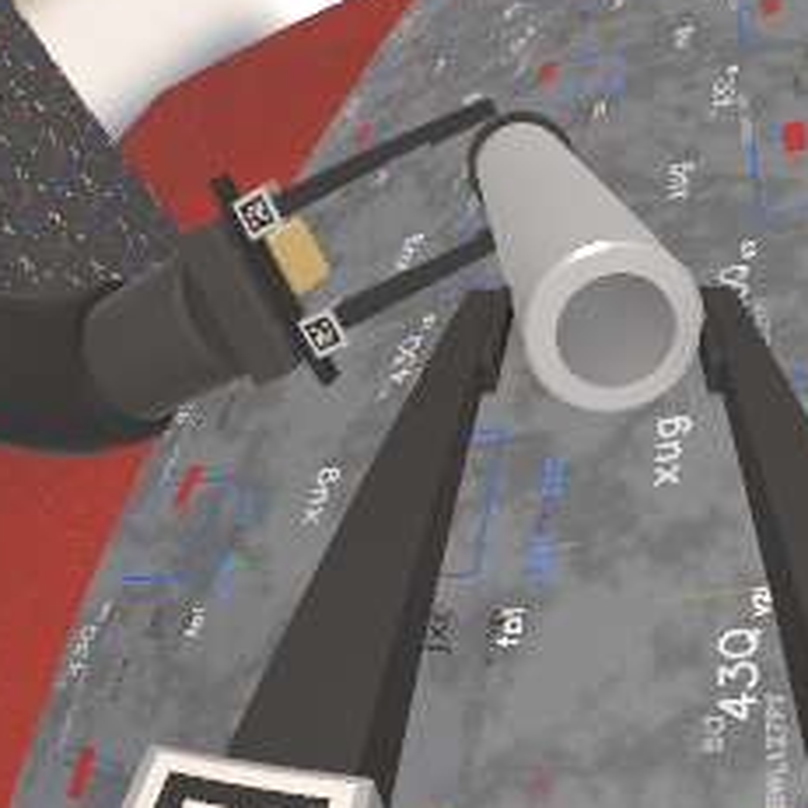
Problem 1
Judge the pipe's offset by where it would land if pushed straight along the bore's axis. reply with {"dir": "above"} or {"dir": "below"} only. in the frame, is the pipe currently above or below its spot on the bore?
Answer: {"dir": "above"}
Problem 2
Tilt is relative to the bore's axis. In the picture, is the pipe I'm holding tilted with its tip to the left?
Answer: Yes
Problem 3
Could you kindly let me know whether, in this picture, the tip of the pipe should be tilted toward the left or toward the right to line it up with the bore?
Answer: The tip should be tilted toward the right.
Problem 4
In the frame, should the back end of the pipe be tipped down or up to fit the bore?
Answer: up
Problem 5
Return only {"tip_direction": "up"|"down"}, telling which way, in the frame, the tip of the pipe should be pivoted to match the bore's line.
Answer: {"tip_direction": "down"}
